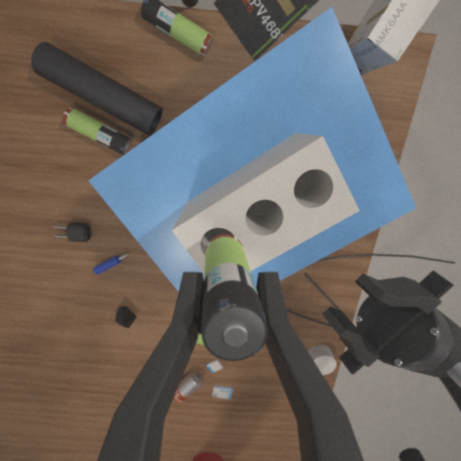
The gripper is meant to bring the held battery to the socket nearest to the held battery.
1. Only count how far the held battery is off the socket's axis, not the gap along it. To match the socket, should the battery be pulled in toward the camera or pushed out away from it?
Pushed out
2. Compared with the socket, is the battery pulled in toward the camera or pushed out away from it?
Pulled in
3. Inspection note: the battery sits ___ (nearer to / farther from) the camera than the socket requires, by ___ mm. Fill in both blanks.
Nearer to, 2.1 mm
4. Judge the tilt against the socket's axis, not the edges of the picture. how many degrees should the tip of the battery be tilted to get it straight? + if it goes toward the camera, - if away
+4°
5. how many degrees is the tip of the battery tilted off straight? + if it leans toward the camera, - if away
-4°
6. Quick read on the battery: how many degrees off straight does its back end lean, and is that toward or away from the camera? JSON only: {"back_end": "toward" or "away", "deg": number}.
{"back_end": "toward", "deg": 4}
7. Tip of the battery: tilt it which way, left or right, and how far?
4° to the right
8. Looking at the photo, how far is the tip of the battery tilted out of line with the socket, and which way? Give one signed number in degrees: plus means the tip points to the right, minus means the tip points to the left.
-4°
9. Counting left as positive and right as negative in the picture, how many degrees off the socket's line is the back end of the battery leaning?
-4°
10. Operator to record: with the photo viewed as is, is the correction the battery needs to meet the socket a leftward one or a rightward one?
Leftward
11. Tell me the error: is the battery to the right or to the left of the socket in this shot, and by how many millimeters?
To the right, 3.6 millimeters
